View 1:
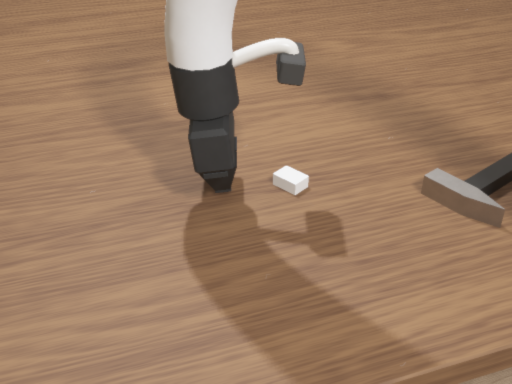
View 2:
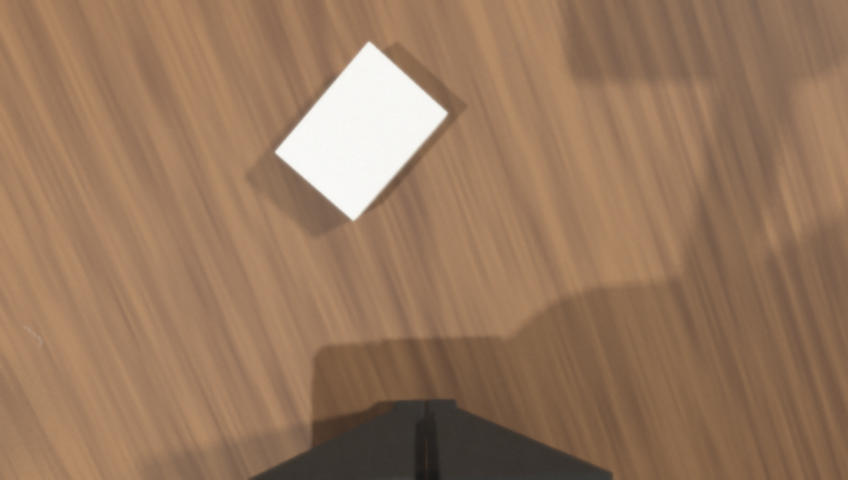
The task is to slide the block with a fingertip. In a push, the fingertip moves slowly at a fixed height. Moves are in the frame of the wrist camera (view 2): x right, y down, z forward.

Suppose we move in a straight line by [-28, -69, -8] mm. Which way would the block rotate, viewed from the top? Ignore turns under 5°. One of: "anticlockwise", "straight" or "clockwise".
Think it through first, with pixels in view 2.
The push goes from [425, 429] to [307, 147].
In view 2, it goes mostly up.
The center of mass is at [364, 135].
The push's line passes left of the center of mass.
Pushing up, left of the center of mass, turns it clockwise.
Answer: clockwise

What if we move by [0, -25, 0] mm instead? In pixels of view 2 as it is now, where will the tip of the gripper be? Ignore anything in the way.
[425, 329]
